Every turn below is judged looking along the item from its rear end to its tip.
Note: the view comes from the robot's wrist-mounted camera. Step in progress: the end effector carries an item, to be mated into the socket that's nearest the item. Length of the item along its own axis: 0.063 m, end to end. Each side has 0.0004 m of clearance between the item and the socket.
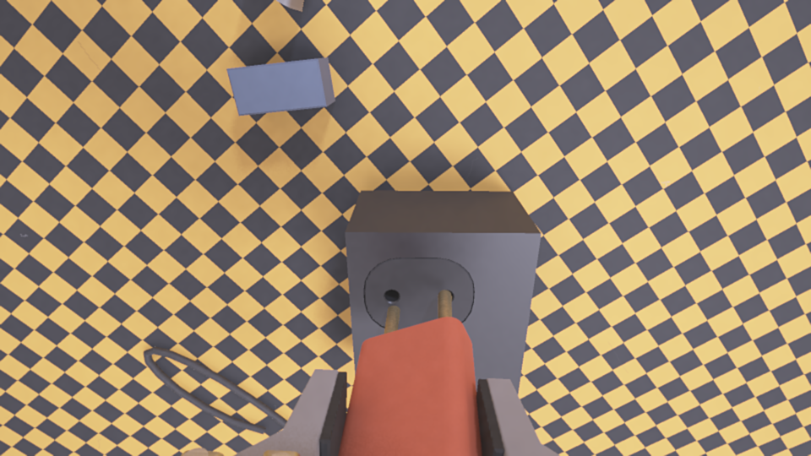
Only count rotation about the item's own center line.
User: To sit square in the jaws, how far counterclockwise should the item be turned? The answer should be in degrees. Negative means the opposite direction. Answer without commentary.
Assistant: -27
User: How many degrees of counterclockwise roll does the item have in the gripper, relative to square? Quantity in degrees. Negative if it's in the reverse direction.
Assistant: +27
